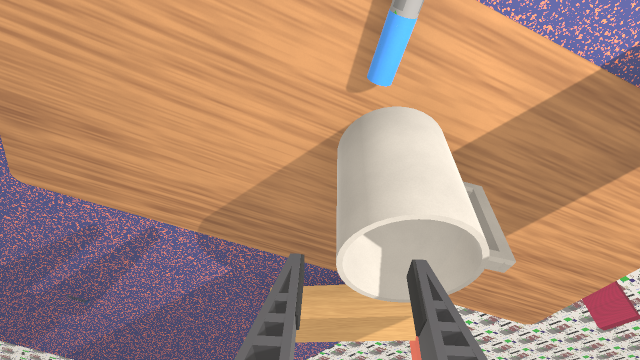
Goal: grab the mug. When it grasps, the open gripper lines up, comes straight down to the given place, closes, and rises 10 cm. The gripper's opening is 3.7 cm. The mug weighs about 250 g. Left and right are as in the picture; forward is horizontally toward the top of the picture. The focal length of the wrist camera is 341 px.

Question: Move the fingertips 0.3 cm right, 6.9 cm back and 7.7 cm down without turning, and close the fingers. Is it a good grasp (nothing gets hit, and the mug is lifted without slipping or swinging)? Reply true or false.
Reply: true

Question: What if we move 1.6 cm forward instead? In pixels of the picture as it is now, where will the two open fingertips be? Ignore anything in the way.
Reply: (303, 235) and (417, 240)

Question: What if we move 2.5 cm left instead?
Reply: (234, 260) and (337, 265)

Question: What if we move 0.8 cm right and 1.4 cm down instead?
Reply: (329, 232) and (425, 236)

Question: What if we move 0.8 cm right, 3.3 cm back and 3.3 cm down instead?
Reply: (328, 246) and (404, 249)

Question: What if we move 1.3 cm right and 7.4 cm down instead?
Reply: (341, 143) and (413, 146)

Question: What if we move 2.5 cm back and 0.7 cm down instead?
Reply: (308, 283) and (397, 288)

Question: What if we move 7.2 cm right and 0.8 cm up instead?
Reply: (519, 290) and (632, 296)
